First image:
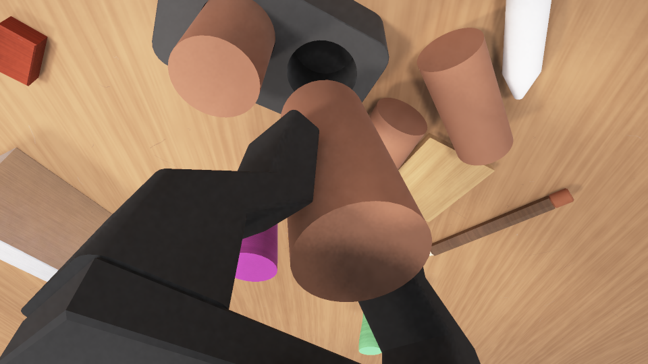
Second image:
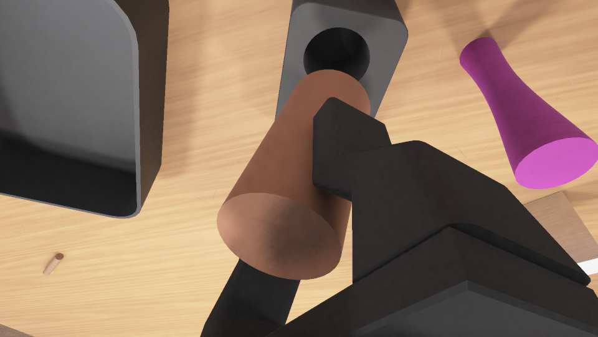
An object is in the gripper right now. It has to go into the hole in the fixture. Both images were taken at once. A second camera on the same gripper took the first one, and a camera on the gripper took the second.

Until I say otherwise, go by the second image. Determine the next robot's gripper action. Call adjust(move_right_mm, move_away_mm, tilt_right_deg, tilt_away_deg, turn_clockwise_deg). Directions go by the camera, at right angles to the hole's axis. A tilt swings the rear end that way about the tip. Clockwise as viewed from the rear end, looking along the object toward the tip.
adjust(3.7, 1.6, 12, 8, 0)
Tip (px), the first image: (323, 121)
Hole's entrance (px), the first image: (321, 74)
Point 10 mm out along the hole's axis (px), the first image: (320, 87)
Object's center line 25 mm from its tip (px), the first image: (333, 159)
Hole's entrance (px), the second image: (336, 60)
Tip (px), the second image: (330, 108)
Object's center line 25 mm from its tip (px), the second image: (315, 145)
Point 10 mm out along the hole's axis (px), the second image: (337, 72)
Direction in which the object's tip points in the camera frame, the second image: [0.25, -0.62, 0.74]
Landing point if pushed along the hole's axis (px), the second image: (328, 58)
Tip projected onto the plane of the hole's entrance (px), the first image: (327, 67)
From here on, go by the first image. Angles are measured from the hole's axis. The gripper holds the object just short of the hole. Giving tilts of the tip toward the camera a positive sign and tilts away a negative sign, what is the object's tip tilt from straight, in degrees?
-11°
